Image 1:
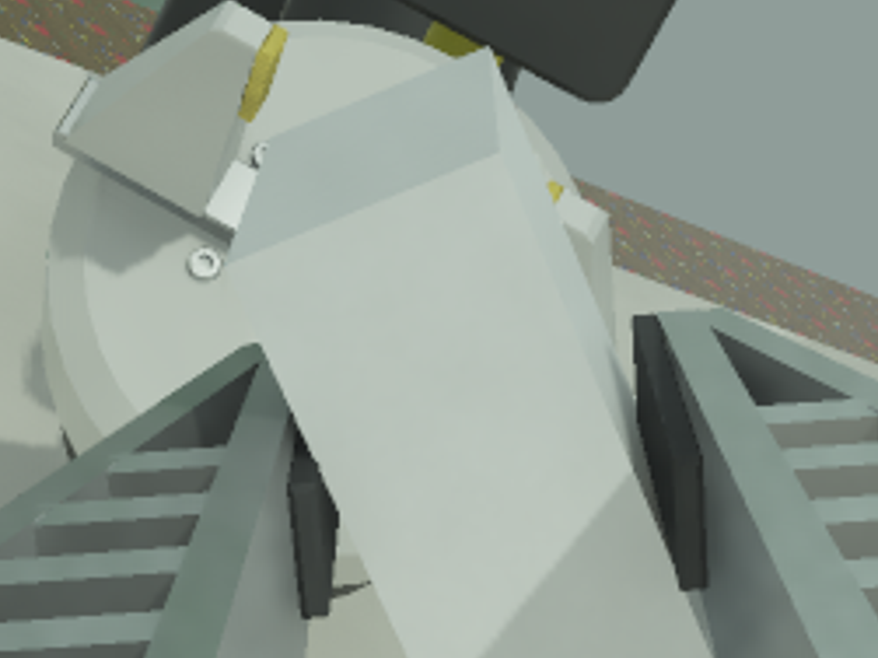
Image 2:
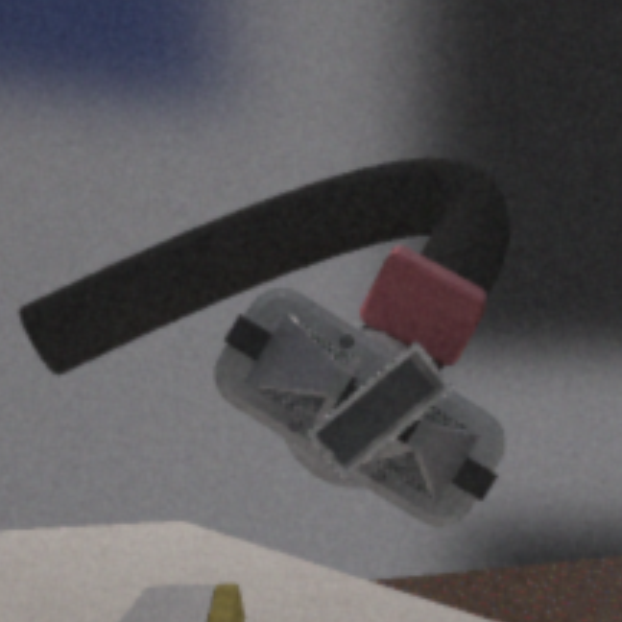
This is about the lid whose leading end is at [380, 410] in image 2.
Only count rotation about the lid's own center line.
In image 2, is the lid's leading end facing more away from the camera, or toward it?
toward

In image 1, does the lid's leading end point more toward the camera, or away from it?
away

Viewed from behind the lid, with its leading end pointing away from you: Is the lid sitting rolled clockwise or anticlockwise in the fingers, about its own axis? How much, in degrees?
18.4 degrees anticlockwise

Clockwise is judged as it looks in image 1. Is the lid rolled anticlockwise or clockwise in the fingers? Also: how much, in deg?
18.4 degrees anticlockwise

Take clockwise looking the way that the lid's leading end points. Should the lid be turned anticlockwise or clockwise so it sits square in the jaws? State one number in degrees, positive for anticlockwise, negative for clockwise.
-18.4

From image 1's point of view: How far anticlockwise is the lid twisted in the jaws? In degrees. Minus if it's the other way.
18.4
